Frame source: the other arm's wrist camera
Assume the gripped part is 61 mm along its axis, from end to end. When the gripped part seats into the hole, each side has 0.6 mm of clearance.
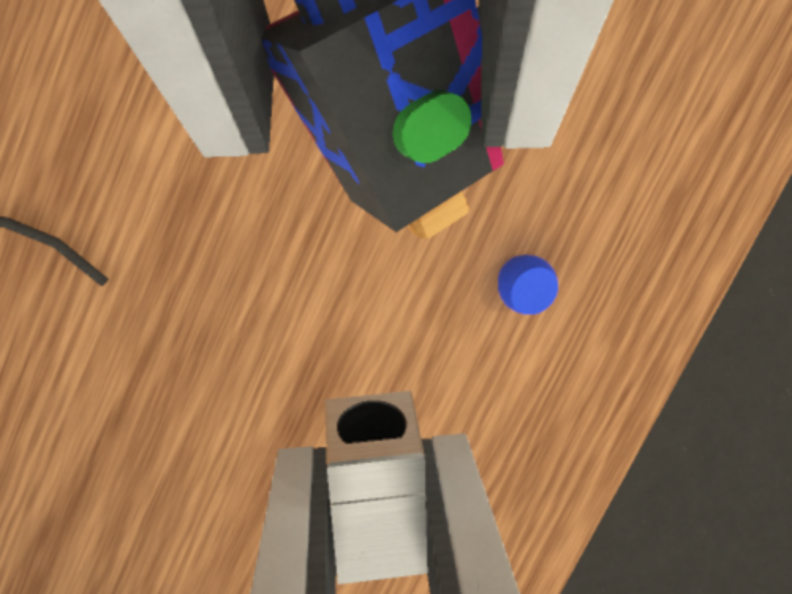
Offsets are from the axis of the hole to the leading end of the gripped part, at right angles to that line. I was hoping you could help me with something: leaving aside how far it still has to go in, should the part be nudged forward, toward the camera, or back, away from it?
forward
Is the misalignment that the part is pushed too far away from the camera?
Yes
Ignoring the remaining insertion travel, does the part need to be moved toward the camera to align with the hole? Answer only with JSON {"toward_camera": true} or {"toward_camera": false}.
{"toward_camera": true}
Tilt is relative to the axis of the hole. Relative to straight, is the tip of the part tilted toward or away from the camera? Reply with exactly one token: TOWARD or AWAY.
AWAY
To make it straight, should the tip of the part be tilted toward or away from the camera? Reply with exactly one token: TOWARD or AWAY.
TOWARD
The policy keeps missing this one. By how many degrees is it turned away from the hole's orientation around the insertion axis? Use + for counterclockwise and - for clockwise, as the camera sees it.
22.7°
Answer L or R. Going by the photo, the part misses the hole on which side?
R
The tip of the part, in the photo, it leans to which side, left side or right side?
right
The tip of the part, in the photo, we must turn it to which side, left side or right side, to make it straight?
left
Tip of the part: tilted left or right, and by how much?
Right by 17.9°
